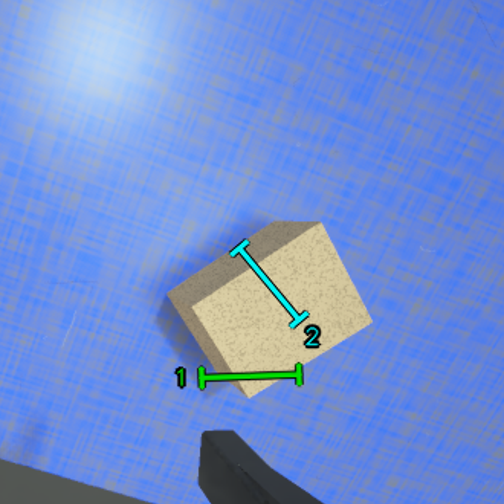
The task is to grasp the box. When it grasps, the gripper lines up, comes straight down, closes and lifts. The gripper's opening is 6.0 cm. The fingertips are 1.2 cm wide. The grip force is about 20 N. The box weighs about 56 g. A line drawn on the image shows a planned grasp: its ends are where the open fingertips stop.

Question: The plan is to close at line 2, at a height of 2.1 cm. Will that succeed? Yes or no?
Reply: No
